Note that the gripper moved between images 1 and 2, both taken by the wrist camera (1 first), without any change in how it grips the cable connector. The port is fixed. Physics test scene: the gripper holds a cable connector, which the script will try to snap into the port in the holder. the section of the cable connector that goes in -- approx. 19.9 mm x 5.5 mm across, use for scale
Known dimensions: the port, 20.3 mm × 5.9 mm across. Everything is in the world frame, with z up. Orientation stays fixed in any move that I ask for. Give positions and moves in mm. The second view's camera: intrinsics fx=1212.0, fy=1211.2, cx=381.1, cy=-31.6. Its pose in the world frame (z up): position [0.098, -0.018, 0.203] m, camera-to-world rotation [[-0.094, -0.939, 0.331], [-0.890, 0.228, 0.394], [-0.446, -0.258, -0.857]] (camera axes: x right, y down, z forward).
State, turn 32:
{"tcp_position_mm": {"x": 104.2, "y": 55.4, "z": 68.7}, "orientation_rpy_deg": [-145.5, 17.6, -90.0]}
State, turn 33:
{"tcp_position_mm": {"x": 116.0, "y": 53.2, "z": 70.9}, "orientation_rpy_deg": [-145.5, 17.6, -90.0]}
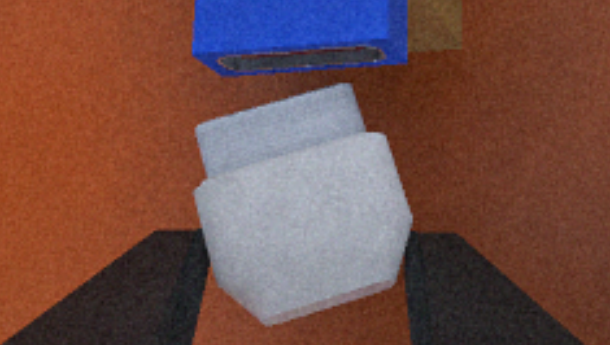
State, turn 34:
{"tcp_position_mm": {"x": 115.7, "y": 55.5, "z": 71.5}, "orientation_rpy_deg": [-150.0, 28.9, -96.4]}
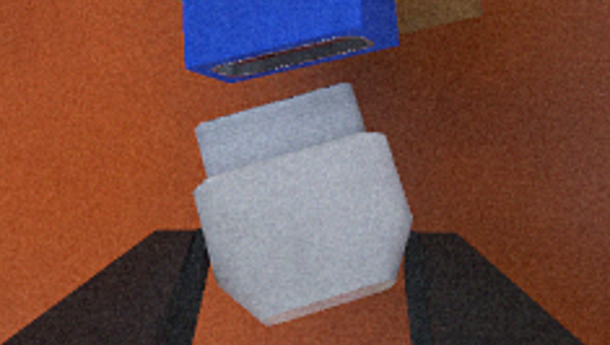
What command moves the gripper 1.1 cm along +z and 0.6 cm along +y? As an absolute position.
{"x": 115.7, "y": 61.5, "z": 82.5}
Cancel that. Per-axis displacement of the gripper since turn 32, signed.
{"x": 11.5, "y": 0.1, "z": 2.8}
